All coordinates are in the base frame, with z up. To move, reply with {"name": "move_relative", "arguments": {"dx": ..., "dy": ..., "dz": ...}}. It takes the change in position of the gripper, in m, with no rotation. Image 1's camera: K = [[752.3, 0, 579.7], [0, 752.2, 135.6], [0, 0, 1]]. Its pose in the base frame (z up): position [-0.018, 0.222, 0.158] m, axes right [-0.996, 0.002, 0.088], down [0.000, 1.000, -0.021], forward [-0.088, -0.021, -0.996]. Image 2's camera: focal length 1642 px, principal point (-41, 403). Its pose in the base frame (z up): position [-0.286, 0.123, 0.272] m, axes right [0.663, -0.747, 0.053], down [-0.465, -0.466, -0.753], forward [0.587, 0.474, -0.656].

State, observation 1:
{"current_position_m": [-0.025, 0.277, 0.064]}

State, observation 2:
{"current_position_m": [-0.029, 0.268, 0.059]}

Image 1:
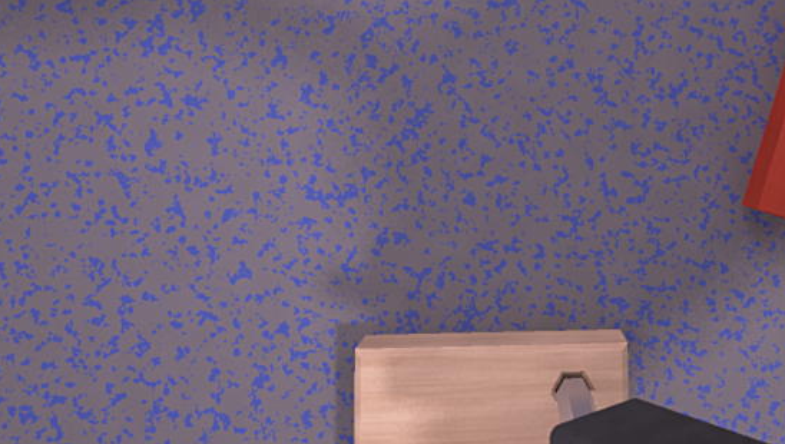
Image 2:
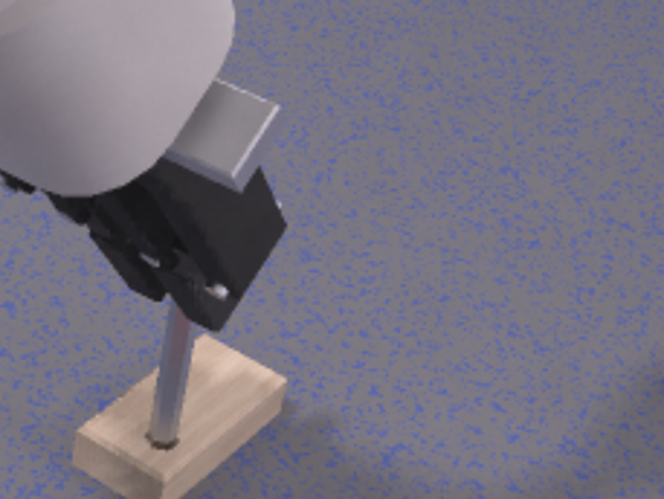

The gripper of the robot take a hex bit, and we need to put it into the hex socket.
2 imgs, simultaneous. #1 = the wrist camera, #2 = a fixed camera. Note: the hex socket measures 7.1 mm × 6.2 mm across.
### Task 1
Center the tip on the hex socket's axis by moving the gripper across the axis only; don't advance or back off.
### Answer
{"name": "move_relative", "arguments": {"dx": 0.000, "dy": 0.000, "dz": 0.000}}
